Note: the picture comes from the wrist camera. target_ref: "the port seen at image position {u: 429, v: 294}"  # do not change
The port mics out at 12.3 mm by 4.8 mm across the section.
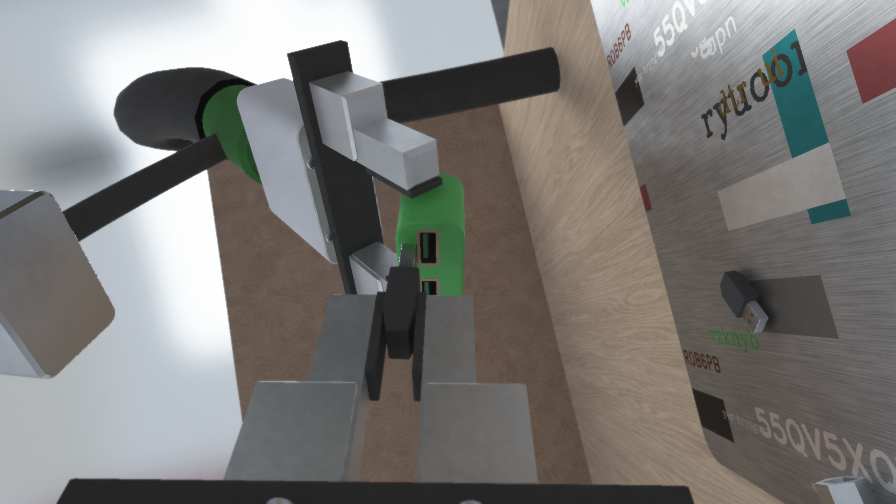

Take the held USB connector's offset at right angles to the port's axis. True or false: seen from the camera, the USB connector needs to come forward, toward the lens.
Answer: False
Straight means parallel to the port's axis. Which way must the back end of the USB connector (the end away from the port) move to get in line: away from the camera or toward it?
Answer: Toward it
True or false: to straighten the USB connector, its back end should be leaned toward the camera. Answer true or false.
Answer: true
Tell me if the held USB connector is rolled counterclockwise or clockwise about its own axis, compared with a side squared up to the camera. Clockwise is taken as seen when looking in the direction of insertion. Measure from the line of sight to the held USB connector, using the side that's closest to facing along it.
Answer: Counterclockwise
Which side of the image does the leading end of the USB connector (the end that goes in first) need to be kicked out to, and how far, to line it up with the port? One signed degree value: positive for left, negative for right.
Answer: 2°
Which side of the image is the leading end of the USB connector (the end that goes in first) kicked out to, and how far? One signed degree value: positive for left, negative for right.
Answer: -2°
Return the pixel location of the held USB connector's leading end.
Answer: (410, 257)
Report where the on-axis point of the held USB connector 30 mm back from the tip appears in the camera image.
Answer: (399, 336)
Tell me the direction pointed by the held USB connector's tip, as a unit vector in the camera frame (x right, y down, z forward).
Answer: [0.04, -0.68, 0.73]
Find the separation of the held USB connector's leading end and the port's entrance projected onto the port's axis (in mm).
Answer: 1.9 mm
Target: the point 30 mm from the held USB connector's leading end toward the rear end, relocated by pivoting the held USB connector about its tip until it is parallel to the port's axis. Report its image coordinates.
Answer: (402, 333)
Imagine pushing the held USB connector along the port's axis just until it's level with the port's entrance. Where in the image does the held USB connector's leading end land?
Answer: (410, 253)
